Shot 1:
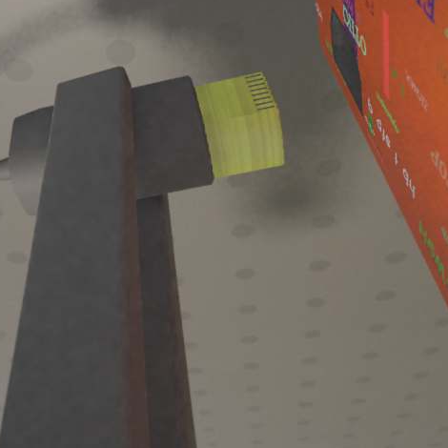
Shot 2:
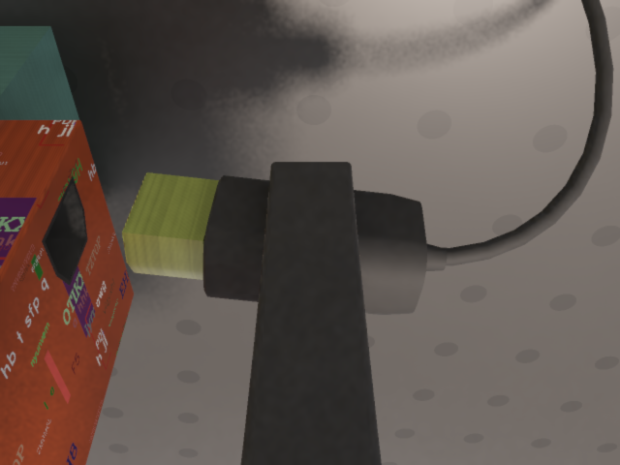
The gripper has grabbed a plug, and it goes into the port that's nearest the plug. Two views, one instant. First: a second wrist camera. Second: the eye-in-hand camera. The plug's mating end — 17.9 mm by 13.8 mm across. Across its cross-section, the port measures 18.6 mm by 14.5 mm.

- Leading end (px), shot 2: [137, 226]
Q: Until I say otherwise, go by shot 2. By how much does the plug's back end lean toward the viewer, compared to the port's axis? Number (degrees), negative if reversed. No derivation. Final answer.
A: -2
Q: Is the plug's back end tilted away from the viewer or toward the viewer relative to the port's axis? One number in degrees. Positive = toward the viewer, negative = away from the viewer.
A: -2
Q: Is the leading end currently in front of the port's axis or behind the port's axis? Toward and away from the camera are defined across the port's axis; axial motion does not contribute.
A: In front
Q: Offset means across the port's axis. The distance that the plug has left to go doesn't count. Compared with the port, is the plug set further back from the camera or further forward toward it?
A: Further forward
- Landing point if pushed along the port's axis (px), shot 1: [353, 93]
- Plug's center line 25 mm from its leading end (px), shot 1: [158, 137]
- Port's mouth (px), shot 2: [68, 235]
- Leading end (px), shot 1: [271, 113]
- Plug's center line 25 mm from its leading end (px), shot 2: [261, 239]
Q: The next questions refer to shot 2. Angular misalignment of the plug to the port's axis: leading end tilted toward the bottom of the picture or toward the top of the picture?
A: Up
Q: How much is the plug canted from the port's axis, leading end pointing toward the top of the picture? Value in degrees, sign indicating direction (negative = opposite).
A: 6
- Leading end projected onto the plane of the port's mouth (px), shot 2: [53, 226]
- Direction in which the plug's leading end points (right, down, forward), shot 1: [0.97, -0.21, -0.12]
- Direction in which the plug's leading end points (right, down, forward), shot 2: [-0.99, -0.11, -0.03]
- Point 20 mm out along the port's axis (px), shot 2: [162, 235]
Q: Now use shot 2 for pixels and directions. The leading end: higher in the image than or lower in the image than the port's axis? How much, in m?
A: 0.0018 m higher
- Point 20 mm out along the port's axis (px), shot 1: [248, 81]
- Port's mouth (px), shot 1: [345, 56]
